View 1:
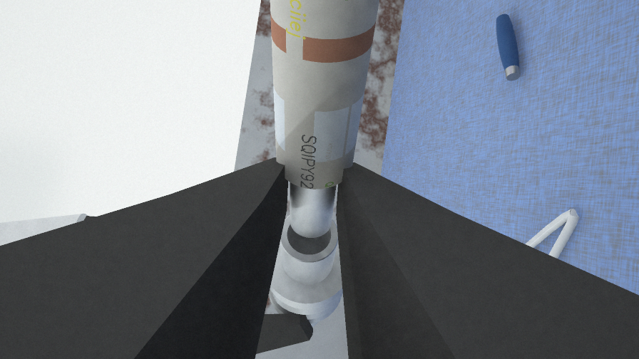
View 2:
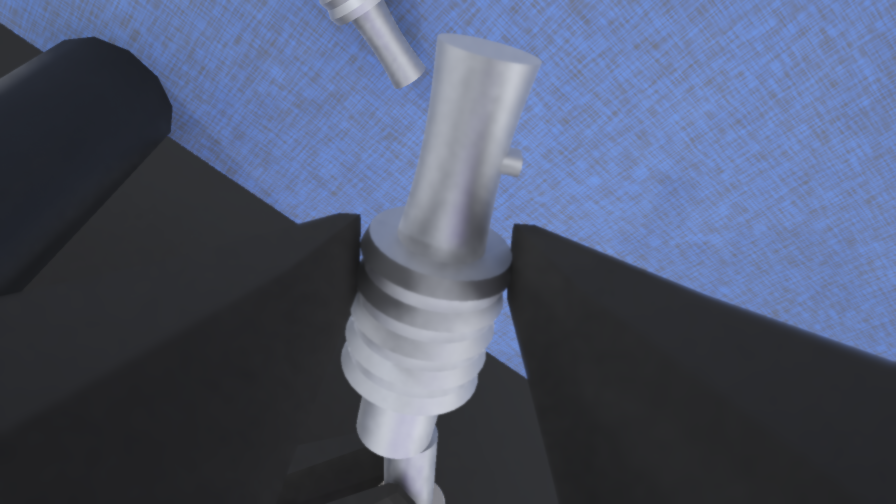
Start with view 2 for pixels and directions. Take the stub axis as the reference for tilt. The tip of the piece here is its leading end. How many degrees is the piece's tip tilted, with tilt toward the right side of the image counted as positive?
-9°

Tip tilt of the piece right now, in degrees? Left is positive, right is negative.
+9°

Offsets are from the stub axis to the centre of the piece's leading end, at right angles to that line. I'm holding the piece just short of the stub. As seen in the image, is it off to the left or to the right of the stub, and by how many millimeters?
To the left, 5 mm

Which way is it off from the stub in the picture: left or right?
Left

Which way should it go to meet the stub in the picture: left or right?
Right
